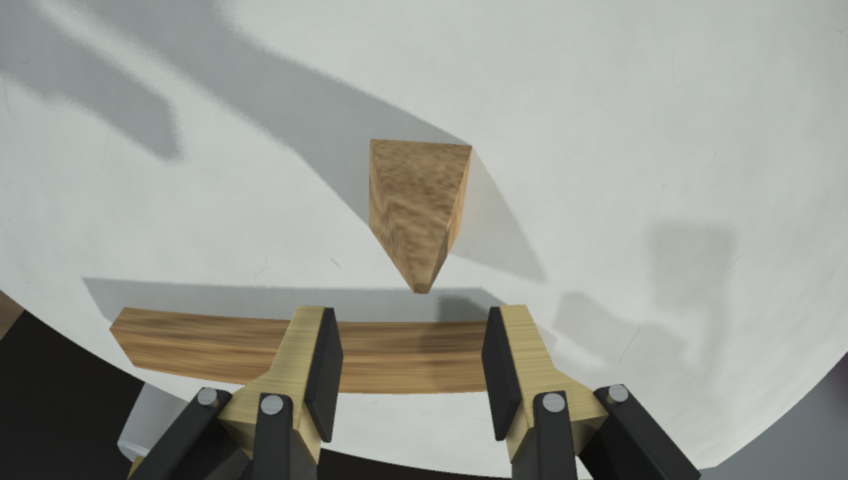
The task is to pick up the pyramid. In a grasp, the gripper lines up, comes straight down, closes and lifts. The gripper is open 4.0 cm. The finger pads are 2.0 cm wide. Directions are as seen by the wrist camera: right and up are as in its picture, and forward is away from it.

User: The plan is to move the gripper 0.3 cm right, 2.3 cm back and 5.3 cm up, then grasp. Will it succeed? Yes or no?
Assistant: No

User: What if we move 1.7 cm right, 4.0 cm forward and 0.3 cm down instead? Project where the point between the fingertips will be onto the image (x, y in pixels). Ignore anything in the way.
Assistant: (460, 313)

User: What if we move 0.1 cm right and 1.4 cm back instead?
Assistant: (416, 348)

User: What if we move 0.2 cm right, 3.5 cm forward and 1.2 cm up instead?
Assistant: (420, 276)

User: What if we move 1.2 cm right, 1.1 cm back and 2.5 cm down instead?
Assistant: (459, 432)

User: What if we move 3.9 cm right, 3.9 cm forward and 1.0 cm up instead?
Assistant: (519, 281)
